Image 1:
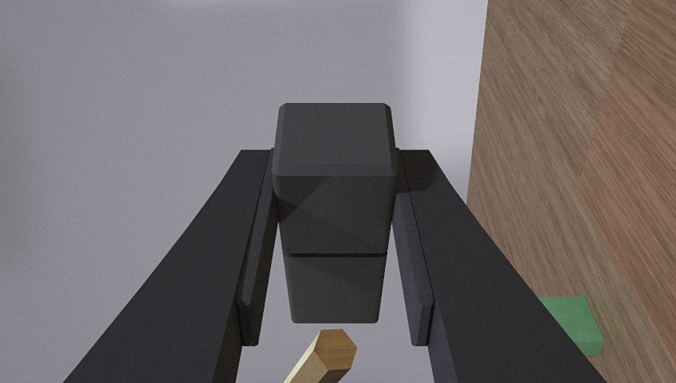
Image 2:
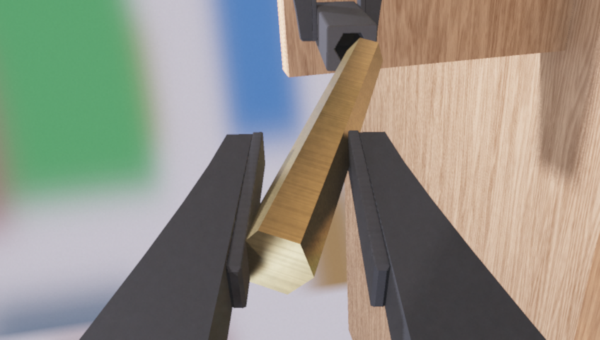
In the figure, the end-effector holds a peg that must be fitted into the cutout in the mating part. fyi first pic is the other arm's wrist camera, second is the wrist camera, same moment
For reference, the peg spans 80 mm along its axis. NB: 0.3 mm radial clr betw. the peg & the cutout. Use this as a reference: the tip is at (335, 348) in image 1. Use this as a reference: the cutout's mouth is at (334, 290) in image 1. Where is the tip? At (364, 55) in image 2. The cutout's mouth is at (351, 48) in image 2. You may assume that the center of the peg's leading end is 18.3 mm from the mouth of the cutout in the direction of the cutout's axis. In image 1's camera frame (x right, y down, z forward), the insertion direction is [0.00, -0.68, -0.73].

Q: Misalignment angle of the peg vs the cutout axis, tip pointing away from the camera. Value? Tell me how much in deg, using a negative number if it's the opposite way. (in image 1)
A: -1

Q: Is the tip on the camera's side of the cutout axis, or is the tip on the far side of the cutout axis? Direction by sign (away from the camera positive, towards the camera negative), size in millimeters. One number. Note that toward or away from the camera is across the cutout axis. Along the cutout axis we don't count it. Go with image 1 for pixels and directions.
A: -3.1

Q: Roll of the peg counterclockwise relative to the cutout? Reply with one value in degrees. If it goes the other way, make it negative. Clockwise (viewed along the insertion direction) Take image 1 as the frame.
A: -12

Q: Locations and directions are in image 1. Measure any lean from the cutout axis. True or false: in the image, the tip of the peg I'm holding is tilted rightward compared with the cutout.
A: True
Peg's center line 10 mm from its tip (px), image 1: (321, 366)
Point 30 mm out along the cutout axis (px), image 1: (334, 358)
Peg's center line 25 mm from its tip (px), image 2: (349, 90)
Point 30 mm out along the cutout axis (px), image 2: (373, 82)
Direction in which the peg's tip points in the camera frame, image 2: [0.26, -0.51, 0.82]
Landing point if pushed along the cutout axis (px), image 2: (352, 38)
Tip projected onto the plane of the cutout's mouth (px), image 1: (335, 304)

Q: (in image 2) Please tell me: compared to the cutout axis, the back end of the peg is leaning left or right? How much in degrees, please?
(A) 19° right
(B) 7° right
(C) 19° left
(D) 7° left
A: C

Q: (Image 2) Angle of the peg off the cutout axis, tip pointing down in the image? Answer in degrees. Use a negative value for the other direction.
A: -1

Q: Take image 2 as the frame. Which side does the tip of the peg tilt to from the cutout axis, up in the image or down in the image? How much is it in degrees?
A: 1° up
